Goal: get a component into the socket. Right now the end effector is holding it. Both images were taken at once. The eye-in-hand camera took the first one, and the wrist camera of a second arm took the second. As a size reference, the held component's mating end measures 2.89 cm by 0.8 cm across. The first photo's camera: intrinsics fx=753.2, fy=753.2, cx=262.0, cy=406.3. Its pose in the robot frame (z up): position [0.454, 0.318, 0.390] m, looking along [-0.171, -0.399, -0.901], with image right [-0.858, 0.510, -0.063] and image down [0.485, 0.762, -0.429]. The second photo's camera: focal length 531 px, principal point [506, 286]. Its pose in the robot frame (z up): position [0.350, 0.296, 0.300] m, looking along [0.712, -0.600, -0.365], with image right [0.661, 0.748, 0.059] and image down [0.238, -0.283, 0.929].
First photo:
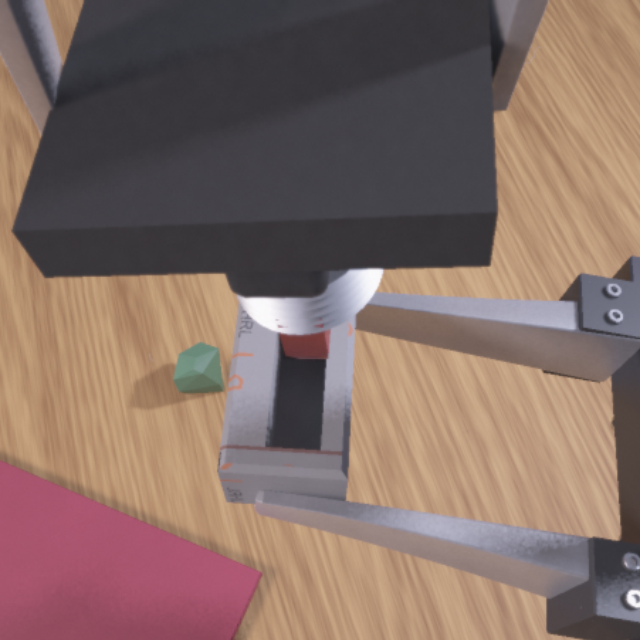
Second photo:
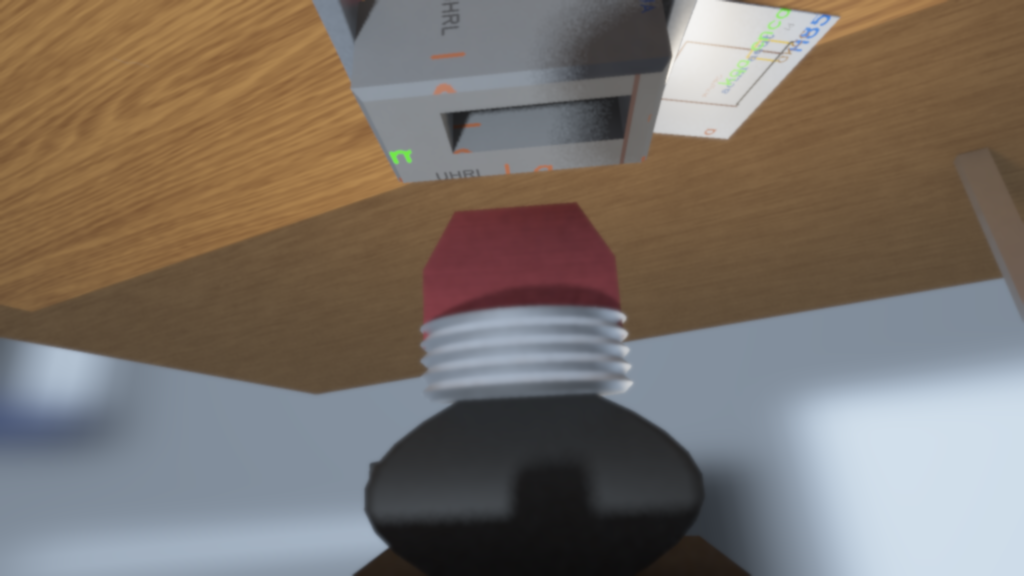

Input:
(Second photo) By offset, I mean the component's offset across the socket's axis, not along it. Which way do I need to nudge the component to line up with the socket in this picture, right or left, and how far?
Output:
Right, 4.3 mm
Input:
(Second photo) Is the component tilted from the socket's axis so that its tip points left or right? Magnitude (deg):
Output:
0 deg
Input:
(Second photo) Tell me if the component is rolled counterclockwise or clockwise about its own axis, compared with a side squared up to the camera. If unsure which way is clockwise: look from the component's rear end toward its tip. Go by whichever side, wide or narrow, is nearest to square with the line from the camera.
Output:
Counterclockwise
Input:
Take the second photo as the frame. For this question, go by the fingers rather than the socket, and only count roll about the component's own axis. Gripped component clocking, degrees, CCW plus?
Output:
-8°
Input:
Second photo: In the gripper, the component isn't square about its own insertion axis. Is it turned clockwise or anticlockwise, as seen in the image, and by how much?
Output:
clockwise, 8°
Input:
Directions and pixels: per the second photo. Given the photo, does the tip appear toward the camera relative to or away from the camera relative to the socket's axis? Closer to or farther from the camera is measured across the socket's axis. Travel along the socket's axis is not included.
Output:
Toward
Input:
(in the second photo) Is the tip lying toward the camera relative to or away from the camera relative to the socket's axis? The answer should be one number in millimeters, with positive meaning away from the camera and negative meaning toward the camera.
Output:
-4.0
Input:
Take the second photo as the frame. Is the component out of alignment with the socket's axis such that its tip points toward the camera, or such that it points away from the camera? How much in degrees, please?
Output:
7 deg toward
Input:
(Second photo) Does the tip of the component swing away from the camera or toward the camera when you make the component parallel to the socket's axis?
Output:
Away
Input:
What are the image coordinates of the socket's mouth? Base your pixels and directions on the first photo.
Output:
[298, 381]
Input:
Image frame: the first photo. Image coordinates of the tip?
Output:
[318, 318]
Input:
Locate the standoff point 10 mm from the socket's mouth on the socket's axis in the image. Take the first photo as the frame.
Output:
[297, 359]
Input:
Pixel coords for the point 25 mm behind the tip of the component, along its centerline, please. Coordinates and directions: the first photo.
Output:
[302, 240]
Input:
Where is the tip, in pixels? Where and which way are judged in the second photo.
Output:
[516, 213]
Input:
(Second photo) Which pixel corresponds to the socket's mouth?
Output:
[536, 126]
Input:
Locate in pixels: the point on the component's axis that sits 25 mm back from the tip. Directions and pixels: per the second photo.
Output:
[525, 368]
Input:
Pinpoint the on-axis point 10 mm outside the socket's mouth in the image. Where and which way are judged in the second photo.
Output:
[539, 173]
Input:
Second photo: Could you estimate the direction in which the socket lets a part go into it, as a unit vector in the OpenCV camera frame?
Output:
[-0.04, -0.93, 0.36]
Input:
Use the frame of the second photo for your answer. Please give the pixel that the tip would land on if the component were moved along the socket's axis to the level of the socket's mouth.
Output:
[511, 113]
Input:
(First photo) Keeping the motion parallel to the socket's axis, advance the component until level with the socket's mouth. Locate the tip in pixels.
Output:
[317, 366]
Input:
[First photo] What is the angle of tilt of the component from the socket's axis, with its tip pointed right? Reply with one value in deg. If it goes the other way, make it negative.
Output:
7
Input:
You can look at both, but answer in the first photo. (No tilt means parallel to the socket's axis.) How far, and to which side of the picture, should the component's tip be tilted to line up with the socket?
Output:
7° to the left
